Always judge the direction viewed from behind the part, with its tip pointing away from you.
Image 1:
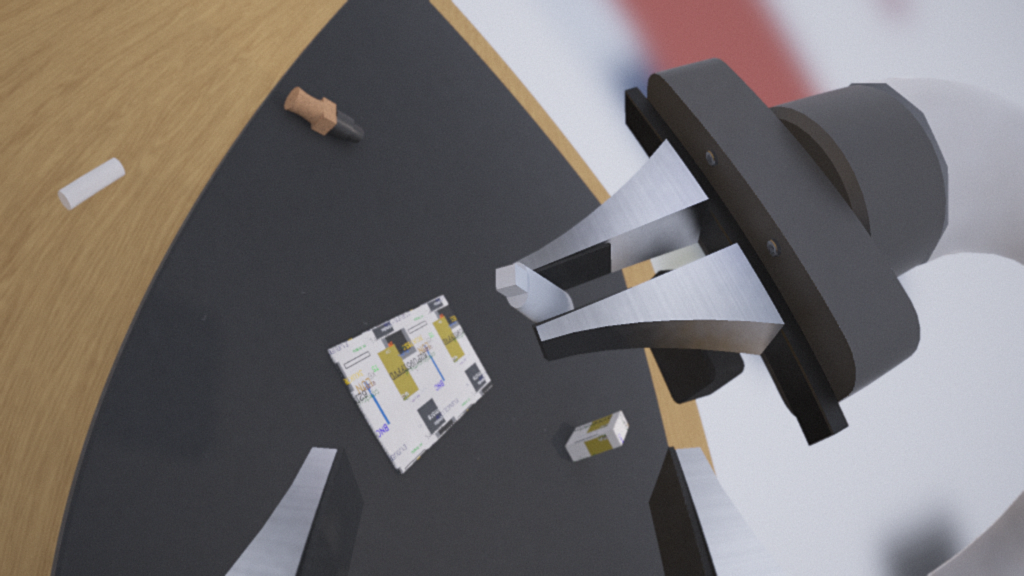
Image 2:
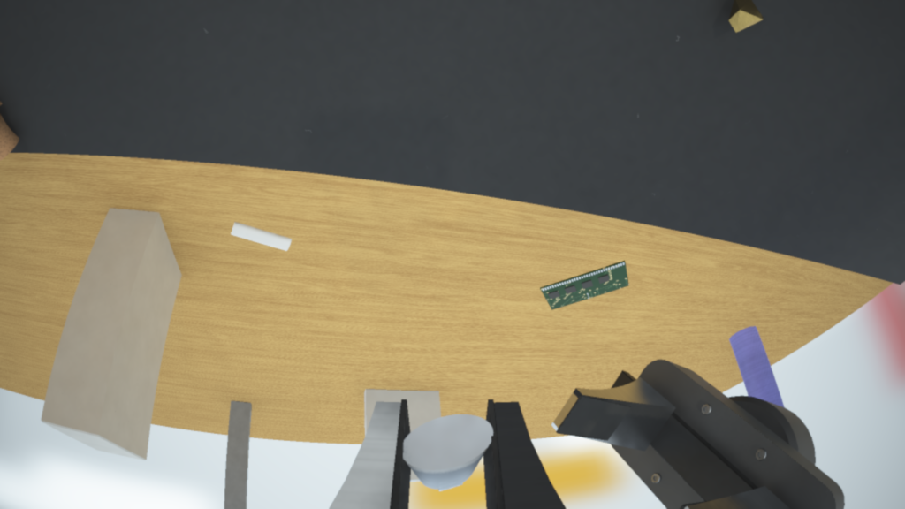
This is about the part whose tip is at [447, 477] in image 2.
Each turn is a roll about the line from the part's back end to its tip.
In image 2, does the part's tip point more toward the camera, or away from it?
Away

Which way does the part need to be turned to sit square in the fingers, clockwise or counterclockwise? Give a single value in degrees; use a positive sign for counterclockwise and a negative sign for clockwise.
-17
